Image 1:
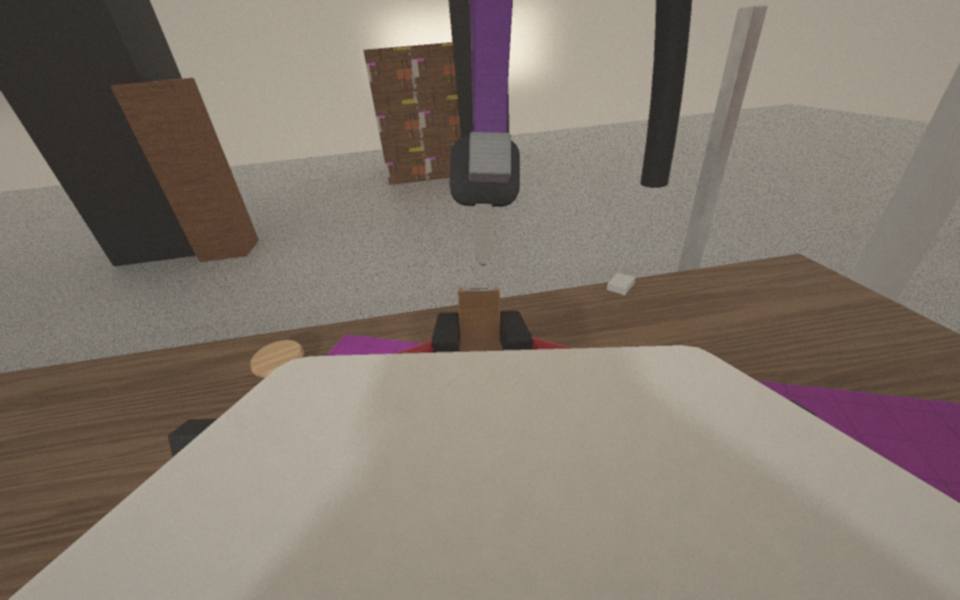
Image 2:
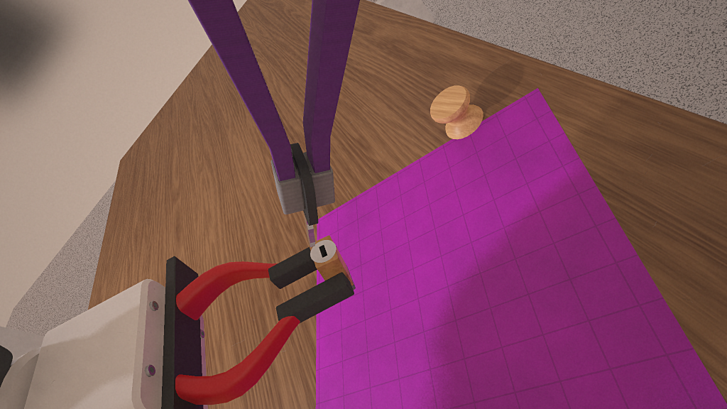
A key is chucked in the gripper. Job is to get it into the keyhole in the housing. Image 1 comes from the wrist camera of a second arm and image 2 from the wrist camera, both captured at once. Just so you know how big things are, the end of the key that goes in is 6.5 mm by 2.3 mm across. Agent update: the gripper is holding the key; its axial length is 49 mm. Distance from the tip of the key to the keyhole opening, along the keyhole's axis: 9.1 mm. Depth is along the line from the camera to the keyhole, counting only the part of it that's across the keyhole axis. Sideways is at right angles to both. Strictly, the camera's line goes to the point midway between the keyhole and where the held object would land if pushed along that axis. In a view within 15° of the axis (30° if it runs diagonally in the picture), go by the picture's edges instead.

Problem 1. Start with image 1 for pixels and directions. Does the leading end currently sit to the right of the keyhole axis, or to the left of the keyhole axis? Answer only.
right
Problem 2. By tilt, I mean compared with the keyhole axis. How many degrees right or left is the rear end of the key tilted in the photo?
2° right.
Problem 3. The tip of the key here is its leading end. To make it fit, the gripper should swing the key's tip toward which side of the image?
Right
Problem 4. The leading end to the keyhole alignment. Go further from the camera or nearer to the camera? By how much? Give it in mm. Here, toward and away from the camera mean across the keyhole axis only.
2.4 mm further
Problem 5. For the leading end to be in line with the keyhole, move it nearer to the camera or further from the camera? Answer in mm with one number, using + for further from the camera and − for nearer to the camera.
2.4
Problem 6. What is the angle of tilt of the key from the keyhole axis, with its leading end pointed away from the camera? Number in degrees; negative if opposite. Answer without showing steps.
-16
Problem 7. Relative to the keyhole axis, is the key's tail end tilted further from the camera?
yes
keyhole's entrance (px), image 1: (478, 288)
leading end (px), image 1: (483, 264)
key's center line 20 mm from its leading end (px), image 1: (484, 212)
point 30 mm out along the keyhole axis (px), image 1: (476, 207)
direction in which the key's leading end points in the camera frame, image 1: [-0.02, 0.99, -0.12]
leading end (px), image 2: (312, 245)
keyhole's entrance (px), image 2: (323, 251)
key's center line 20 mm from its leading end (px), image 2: (307, 213)
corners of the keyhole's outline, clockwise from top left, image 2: (318, 247), (323, 244), (327, 255), (322, 257)
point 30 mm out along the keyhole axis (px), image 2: (297, 209)
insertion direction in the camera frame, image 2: [0.27, 0.65, 0.71]
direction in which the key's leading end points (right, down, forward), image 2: [0.00, 0.71, 0.71]
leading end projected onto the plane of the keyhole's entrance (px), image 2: (319, 256)
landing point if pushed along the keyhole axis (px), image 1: (484, 289)
